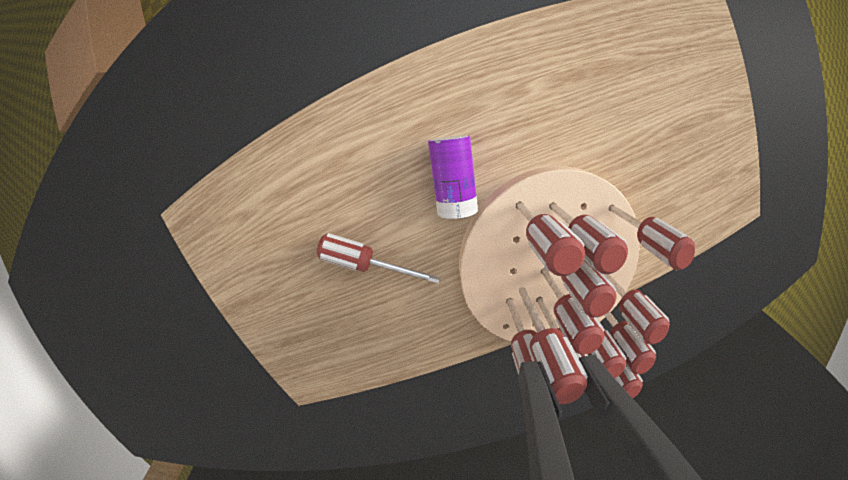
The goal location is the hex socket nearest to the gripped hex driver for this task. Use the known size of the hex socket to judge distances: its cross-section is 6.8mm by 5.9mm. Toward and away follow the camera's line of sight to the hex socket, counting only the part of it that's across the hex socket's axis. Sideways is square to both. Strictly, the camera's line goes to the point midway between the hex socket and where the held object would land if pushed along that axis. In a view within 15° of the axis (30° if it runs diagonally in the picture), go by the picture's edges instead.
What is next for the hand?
It's lined up and straight, so guide it straight in.
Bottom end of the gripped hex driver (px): [521, 289]
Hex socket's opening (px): [513, 271]
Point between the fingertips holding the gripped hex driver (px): [558, 366]
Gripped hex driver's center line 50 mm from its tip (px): [539, 326]
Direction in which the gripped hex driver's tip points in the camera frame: [-0.01, -0.38, 0.92]
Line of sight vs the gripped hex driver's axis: 34.6°
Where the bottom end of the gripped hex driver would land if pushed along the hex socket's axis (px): [513, 271]
